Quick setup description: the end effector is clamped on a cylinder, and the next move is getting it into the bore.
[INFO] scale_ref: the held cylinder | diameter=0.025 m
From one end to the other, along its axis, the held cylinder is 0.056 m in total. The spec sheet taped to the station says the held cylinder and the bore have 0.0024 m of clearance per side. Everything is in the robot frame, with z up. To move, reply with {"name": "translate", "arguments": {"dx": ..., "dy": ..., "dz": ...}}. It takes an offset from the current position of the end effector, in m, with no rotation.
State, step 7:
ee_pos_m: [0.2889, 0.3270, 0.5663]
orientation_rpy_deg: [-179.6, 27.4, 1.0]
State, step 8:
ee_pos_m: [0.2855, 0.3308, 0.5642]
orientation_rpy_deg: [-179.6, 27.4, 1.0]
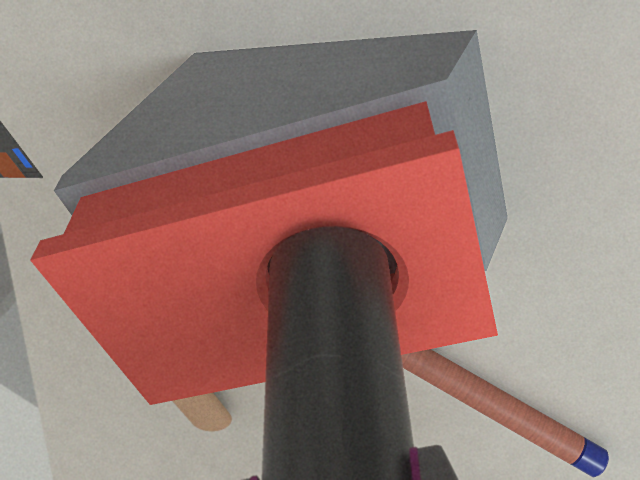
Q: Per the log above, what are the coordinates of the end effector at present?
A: [0.2855, 0.3308, 0.5642]
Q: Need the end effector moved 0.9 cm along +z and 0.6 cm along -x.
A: {"name": "translate", "arguments": {"dx": -0.0060, "dy": 0.0000, "dz": 0.0090}}
